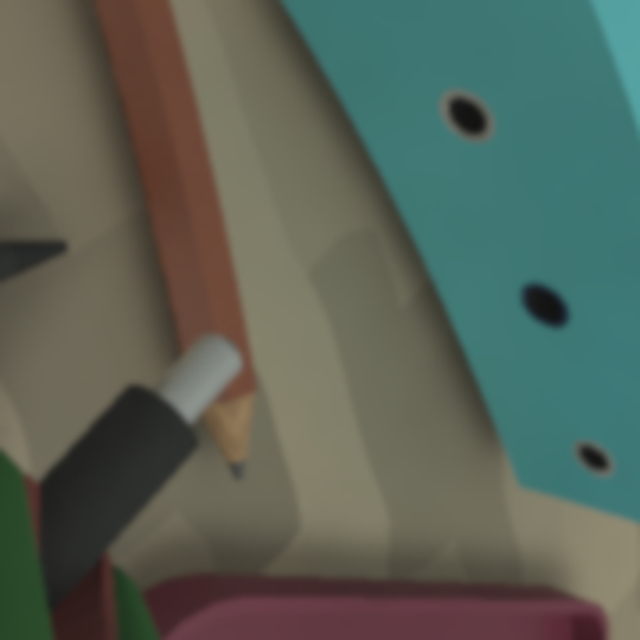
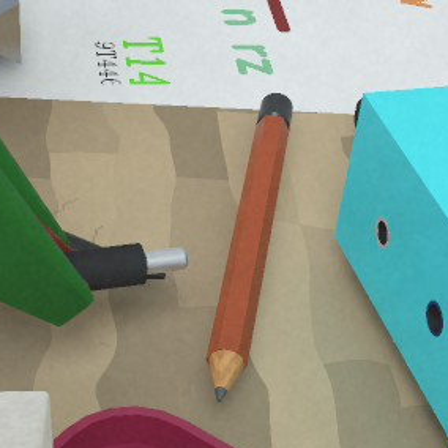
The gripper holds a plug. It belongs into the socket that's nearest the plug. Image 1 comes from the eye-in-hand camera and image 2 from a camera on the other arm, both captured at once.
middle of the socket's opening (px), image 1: (467,116)
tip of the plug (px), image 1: (225,347)
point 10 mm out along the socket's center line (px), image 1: (432,155)
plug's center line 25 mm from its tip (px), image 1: (74,514)
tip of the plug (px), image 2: (185,257)
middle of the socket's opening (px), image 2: (382,233)
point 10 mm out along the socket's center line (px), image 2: (345,237)
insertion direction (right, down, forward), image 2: [0.95, -0.14, 0.29]
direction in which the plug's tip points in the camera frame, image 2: [0.94, -0.15, 0.29]
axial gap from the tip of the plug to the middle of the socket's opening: 50.6 mm
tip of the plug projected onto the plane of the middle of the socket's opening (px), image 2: (377,235)
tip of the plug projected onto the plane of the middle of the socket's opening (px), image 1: (448,104)

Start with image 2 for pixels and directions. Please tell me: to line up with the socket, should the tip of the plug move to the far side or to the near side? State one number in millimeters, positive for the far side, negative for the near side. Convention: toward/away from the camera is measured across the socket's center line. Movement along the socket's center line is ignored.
-2.9
